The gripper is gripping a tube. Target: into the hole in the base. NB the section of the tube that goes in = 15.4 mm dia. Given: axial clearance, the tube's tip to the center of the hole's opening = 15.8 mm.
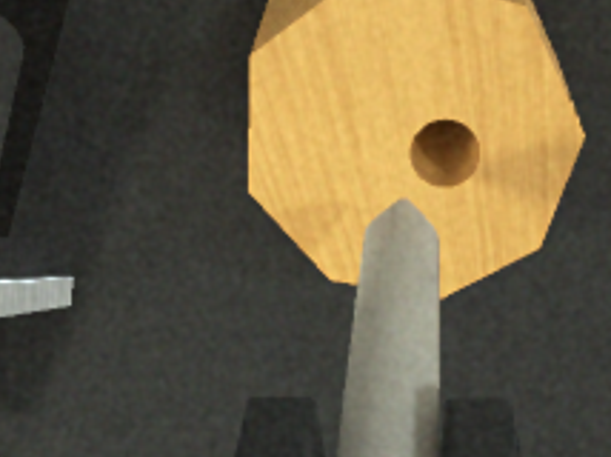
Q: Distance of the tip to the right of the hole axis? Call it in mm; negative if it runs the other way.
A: -9.7

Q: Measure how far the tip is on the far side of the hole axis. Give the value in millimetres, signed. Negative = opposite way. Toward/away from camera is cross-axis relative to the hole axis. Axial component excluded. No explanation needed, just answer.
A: 2.8

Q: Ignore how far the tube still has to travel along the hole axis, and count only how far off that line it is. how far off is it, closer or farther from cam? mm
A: farther, 2.8 mm
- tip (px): [404, 206]
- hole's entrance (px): [445, 154]
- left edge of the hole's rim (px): [409, 156]
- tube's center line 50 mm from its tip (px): [393, 368]
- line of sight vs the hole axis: 28 degrees
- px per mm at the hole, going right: 4.4
